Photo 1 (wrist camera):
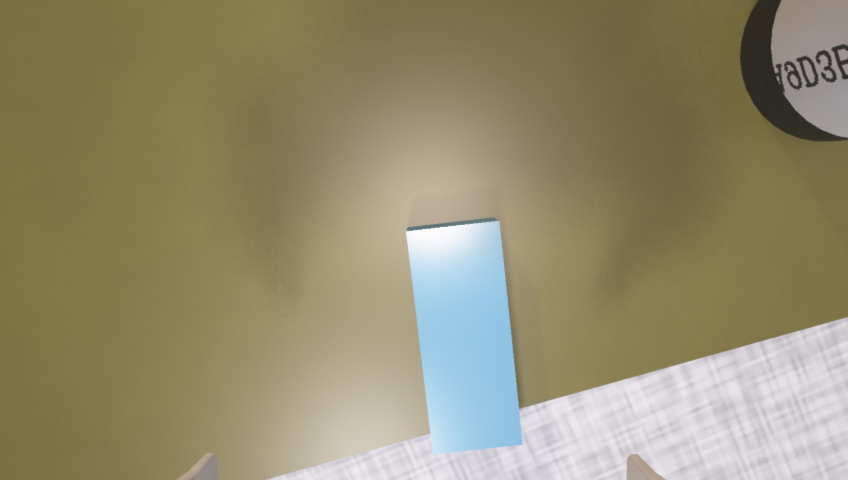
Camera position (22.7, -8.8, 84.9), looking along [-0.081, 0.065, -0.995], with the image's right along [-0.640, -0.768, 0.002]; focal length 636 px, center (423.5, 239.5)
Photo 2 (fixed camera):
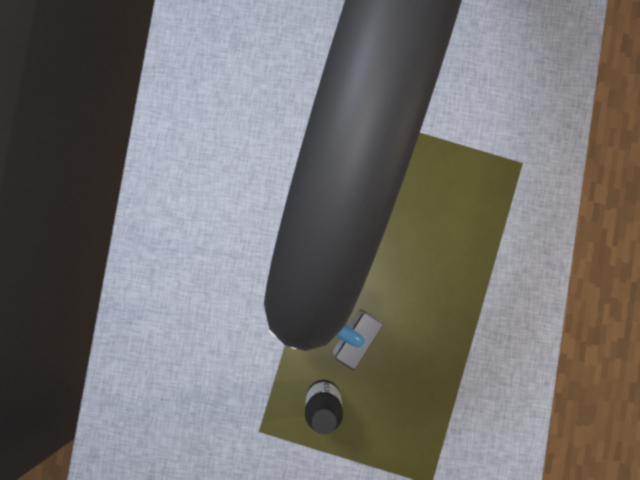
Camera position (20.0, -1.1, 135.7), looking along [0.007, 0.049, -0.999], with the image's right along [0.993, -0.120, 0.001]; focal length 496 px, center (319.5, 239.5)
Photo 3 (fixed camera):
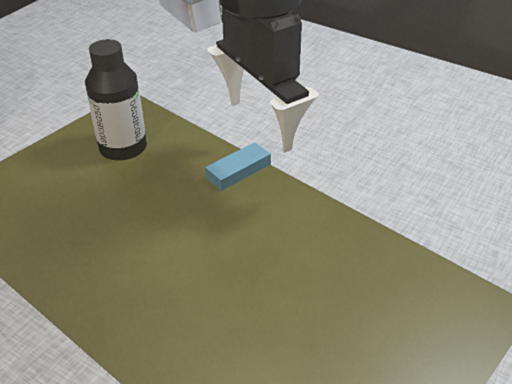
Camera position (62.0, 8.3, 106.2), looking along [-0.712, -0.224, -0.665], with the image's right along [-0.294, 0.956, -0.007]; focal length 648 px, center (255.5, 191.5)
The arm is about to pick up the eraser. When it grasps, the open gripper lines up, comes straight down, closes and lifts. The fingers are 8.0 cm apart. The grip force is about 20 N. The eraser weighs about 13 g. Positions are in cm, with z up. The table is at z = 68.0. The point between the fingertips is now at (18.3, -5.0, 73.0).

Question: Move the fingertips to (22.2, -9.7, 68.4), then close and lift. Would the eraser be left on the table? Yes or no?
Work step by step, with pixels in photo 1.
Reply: Open fingertips: (307, 165) and (618, 166)
Their height above the table: 0.4 cm
Way in: clear.
Between the pads: nothing. They close 0.9 cm to the side of it.
Answer: Yes

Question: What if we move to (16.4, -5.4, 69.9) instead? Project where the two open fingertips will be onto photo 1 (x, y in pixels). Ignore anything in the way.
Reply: (320, 458) and (645, 458)

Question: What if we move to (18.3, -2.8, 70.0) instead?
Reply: (189, 470) and (517, 470)
